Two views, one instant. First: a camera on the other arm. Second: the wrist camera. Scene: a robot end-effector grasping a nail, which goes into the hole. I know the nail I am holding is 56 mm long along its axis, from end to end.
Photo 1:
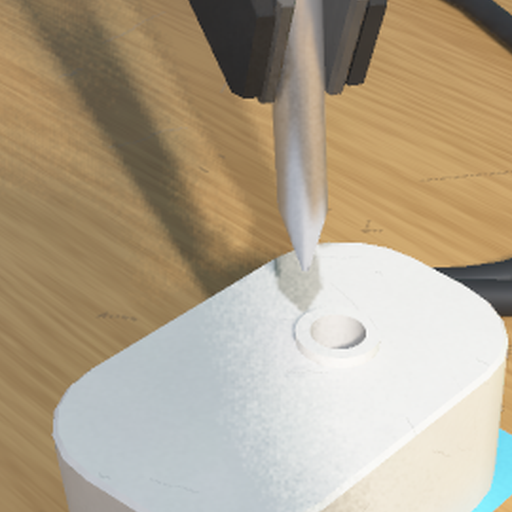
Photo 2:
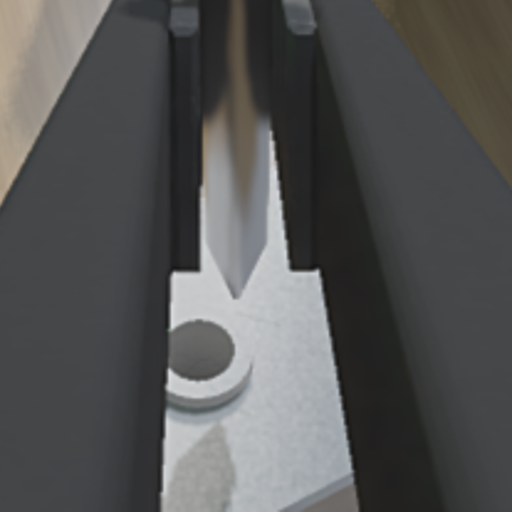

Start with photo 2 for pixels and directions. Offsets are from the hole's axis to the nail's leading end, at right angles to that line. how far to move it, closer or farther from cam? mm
farther, 0.9 mm

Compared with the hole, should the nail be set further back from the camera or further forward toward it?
Further back

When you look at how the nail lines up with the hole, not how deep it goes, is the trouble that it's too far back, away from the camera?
No

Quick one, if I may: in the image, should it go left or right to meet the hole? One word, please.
left
